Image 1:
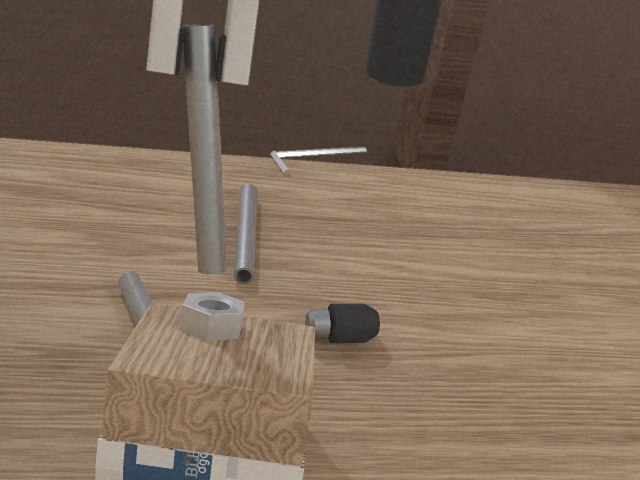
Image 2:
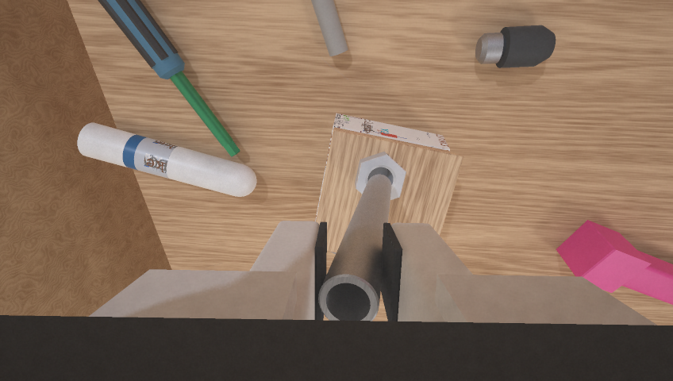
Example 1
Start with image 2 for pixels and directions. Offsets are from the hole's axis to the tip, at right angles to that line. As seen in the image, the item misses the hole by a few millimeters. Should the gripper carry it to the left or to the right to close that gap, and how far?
To the right, 3 mm
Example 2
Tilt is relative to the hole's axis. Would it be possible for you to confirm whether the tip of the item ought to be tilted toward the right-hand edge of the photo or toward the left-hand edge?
It ought to be tilted toward the left-hand edge.
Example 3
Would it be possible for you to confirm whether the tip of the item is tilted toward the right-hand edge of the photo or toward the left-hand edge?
It is tilted toward the right-hand edge.
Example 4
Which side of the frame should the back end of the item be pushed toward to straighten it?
Right
